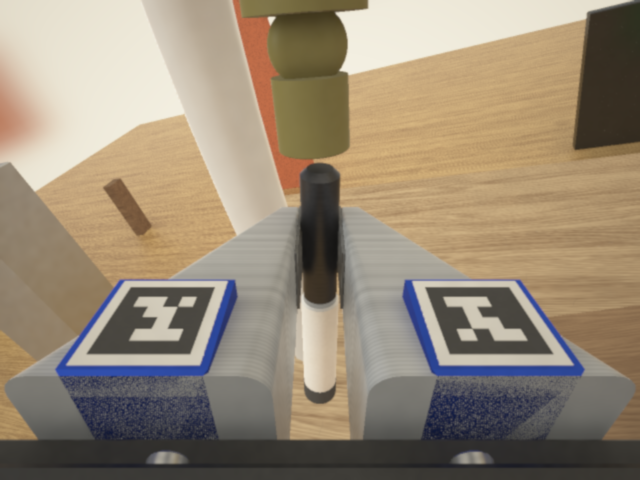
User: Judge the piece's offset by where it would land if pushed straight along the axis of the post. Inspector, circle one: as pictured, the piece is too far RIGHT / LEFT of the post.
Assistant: Left
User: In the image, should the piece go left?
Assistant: No
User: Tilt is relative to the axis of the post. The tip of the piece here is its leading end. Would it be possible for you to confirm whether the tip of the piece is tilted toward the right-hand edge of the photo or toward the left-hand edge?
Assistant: It is tilted toward the right-hand edge.
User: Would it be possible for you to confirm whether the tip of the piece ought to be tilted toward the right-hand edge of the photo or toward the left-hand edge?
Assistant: It ought to be tilted toward the left-hand edge.
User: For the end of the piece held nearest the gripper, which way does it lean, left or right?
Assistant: left
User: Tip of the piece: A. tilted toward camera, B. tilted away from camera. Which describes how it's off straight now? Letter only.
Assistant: A
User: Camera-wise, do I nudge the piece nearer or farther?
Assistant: nearer
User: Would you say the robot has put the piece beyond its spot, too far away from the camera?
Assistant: Yes
